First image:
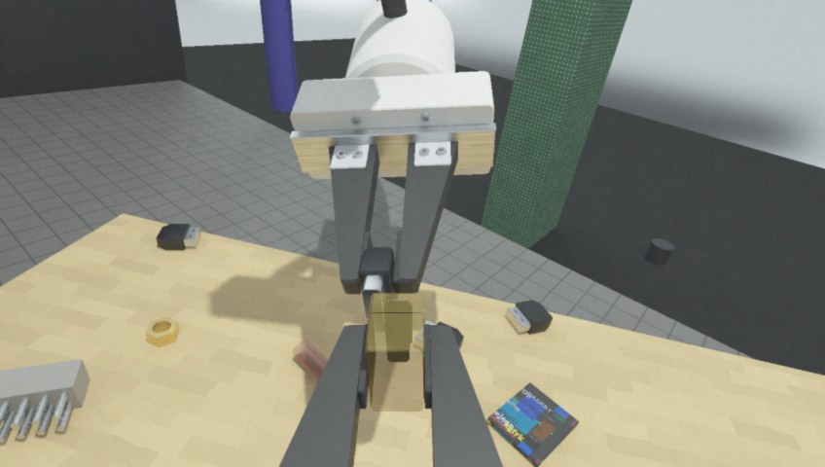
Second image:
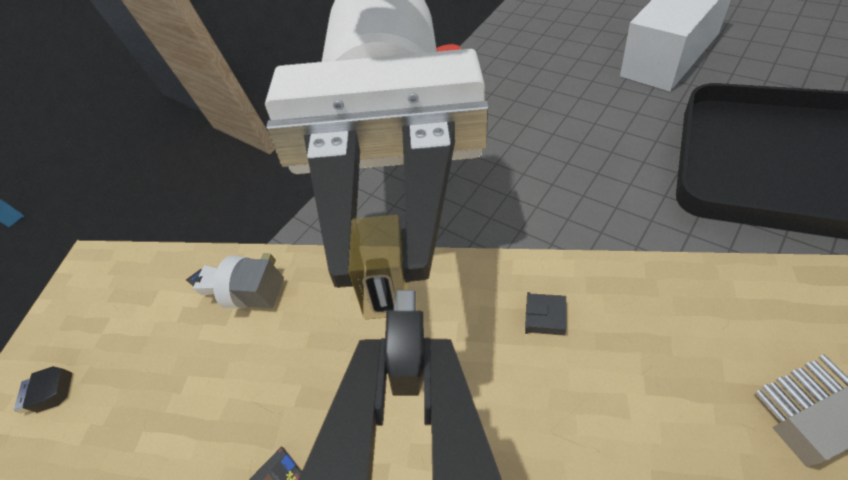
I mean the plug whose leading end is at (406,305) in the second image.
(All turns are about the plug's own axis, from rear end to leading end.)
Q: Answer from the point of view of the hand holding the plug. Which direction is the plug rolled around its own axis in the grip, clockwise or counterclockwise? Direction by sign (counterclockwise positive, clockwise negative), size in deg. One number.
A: 0
